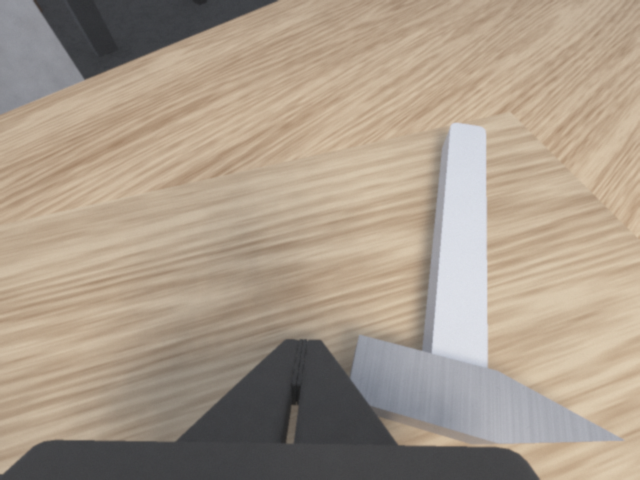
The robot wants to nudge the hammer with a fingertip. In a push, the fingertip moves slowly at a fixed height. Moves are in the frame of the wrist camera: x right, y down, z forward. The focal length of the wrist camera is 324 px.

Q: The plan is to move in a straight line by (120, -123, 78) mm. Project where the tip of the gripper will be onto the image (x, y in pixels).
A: (485, 127)

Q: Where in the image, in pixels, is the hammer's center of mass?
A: (446, 375)

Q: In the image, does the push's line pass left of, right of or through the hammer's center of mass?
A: Left of it

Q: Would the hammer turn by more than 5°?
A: Yes

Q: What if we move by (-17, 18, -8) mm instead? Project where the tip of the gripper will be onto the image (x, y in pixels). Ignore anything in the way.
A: (259, 398)

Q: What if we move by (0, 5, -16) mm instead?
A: (301, 374)

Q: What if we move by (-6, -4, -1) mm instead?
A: (288, 337)
